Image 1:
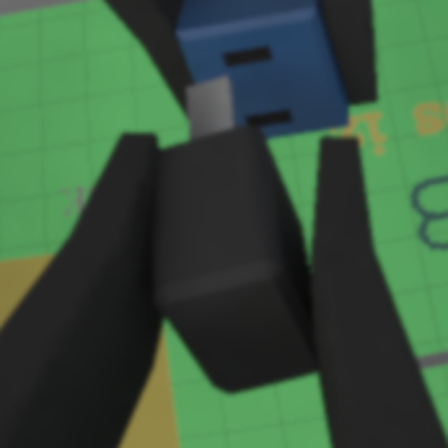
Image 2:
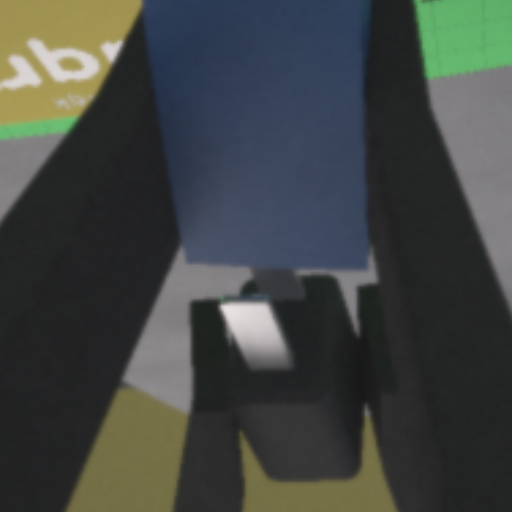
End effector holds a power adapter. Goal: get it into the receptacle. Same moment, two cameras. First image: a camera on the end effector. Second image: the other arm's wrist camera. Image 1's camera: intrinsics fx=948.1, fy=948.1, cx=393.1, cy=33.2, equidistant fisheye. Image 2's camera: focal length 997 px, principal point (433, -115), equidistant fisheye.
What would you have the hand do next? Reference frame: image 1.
Swing the power adapter's tail end 10 degrees left, pivoting on its tip. Move the power adapter 4.8 mm right. Then push it straight in.
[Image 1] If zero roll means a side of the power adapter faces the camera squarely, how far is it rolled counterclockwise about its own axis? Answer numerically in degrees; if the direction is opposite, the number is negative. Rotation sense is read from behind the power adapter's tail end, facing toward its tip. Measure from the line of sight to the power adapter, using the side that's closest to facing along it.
14
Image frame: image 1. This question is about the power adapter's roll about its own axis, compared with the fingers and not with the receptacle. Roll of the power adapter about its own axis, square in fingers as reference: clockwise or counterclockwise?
counterclockwise
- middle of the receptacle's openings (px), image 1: (258, 88)
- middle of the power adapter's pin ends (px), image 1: (222, 115)
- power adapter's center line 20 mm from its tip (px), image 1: (232, 212)
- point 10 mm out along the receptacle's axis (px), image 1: (252, 130)
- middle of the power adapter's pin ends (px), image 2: (250, 261)
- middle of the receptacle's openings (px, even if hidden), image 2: (279, 207)
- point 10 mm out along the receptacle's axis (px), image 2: (285, 260)
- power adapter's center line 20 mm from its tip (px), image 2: (286, 348)
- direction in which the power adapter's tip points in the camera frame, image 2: [-0.15, -0.88, -0.46]
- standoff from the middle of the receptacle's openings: 8.1 mm
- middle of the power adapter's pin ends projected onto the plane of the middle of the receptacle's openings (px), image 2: (244, 217)
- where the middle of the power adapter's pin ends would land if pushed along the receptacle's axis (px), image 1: (228, 81)
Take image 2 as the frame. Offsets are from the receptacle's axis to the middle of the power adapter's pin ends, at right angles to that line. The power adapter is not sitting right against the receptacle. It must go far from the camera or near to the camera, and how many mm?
Far from the camera, by 1.3 mm.
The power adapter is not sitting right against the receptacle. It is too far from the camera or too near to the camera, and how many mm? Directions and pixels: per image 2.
Too near to the camera, by 1.3 mm.
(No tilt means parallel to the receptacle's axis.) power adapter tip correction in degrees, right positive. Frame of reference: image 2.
10
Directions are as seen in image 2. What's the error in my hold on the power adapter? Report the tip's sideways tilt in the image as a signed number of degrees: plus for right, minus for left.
-10°
